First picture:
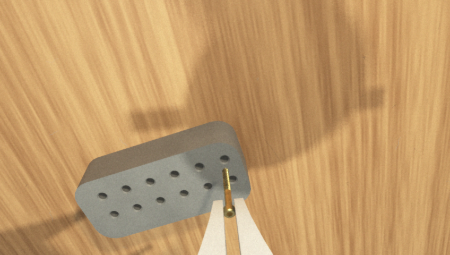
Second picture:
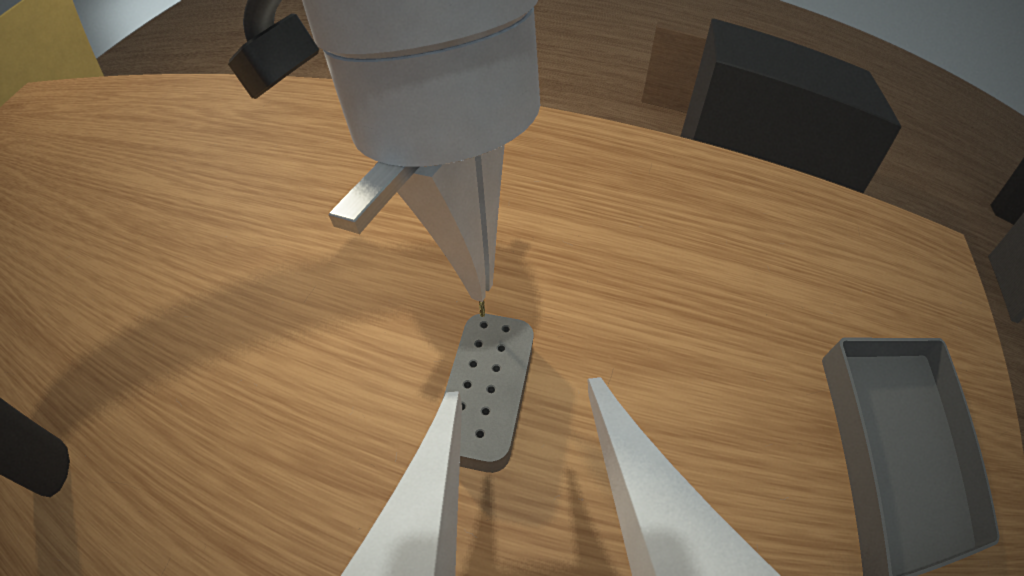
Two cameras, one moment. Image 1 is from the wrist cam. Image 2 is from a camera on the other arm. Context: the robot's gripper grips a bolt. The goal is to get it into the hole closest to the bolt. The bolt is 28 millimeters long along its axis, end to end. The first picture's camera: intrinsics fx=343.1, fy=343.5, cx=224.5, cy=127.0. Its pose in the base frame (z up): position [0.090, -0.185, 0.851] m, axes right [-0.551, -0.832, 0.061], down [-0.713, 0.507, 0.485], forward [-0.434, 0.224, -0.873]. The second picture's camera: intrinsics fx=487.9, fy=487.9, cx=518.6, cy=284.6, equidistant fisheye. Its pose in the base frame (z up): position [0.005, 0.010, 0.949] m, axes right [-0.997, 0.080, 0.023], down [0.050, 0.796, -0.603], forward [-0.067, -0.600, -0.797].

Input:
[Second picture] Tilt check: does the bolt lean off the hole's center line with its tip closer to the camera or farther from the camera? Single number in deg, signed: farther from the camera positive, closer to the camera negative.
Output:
+1
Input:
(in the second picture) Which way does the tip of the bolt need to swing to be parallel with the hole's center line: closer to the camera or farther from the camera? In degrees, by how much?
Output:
1° closer
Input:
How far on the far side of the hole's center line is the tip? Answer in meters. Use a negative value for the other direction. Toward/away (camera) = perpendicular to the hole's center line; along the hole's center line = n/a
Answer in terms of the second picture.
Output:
0.000
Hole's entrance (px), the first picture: x=224, y=159
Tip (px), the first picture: x=225, y=170
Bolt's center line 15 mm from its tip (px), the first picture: x=227, y=192
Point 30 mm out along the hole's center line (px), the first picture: x=228, y=201
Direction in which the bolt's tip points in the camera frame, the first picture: [-0.06, -0.49, 0.87]
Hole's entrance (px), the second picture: x=484, y=324
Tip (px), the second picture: x=482, y=315
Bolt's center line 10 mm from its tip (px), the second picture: x=481, y=305
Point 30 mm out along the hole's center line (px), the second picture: x=482, y=293
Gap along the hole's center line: 0.010 m
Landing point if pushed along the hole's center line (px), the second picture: x=483, y=324
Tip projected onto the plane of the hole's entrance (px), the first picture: x=224, y=158
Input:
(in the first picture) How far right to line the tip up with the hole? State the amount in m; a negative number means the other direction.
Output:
0.000
